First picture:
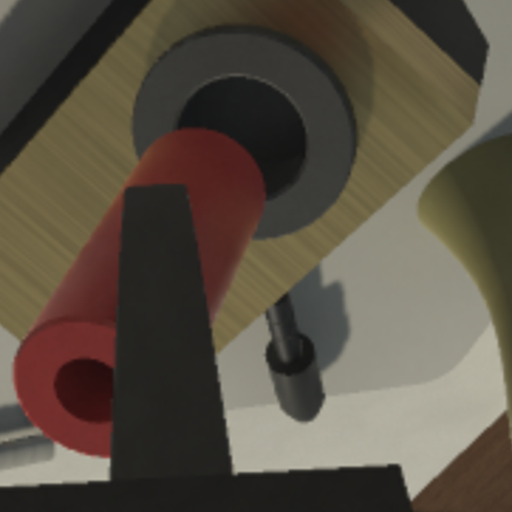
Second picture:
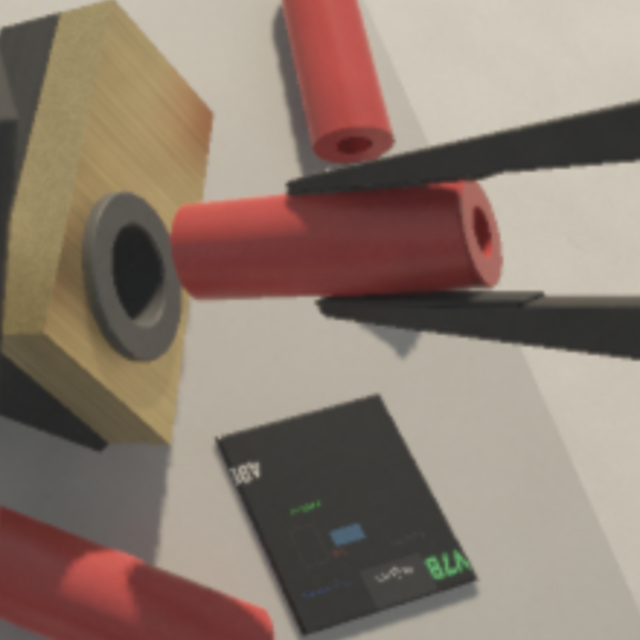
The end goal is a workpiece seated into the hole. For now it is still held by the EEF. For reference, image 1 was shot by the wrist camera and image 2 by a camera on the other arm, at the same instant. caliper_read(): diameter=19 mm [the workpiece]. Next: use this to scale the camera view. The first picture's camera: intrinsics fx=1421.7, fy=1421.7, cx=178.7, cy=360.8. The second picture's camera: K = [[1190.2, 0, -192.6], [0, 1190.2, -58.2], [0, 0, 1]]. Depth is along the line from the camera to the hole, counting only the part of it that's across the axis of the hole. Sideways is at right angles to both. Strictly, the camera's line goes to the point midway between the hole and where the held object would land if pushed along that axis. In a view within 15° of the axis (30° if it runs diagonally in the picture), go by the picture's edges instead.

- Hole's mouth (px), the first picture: [240, 140]
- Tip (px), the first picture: [199, 190]
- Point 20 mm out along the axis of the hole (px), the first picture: [210, 201]
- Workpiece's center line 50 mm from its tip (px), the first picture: [99, 375]
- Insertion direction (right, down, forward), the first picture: [0.24, -0.54, 0.81]
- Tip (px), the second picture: [195, 251]
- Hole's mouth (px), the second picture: [139, 274]
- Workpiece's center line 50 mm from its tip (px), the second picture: [461, 232]
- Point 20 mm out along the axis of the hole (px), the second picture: [231, 266]
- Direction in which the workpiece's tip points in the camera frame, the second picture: [-0.70, 0.24, 0.68]
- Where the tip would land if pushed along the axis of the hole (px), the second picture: [144, 256]
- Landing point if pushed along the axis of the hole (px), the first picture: [217, 156]
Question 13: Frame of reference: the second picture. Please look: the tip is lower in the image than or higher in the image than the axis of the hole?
Higher
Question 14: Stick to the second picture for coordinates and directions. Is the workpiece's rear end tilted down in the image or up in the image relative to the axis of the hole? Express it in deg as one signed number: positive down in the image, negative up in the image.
1.3
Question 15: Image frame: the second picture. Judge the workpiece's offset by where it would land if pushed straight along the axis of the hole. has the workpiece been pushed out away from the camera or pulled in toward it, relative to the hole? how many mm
pushed out away from the camera, 3.1 mm
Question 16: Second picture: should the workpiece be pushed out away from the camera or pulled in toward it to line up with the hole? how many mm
pulled in toward the camera, 3.1 mm
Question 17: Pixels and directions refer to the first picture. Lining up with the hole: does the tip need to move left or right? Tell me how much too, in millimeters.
Right, 2.0 mm
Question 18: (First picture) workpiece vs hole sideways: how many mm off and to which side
2.0 mm, left
